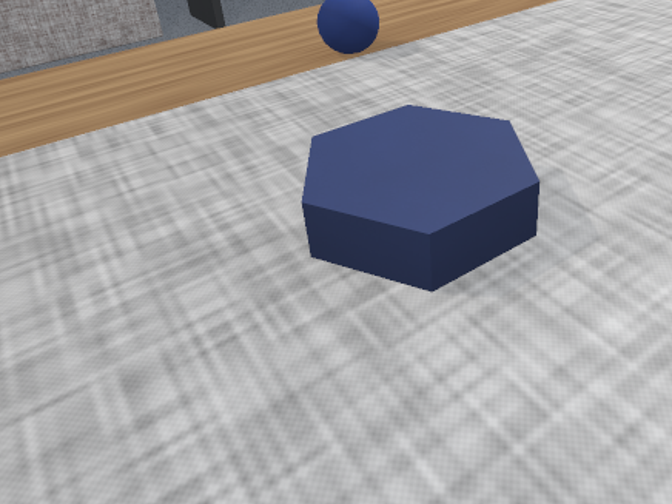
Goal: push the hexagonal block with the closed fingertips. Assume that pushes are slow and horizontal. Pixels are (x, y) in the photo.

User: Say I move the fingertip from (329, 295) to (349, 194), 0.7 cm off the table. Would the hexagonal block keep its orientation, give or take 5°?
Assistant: No

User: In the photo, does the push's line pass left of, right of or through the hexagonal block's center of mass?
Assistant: Left of it

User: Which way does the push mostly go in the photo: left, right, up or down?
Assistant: up
